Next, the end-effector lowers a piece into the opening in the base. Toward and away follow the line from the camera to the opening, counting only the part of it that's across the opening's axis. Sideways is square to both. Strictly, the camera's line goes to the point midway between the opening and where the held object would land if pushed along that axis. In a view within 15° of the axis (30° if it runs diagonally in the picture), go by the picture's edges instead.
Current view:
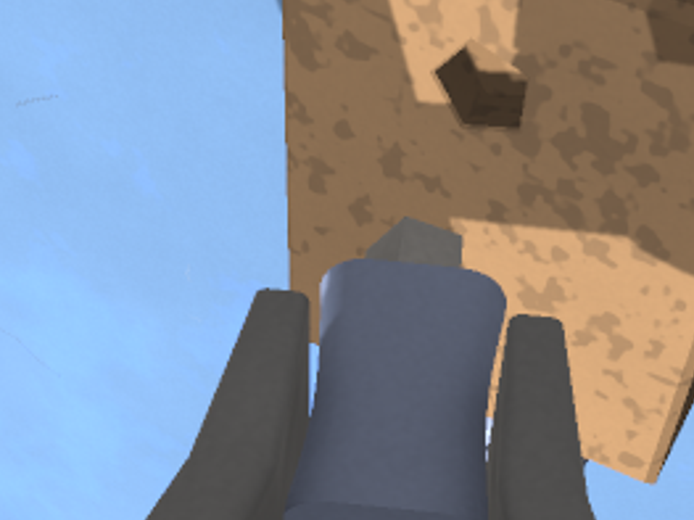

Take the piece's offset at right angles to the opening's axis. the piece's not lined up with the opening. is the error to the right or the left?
to the right
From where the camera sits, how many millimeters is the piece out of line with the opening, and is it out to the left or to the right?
4.0 mm, to the right
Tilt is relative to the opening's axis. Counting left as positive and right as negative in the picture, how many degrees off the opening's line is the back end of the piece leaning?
-19°
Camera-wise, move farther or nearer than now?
Farther
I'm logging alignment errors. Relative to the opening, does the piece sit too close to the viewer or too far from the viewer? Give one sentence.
It sits too close to the viewer.
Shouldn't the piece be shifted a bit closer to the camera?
No
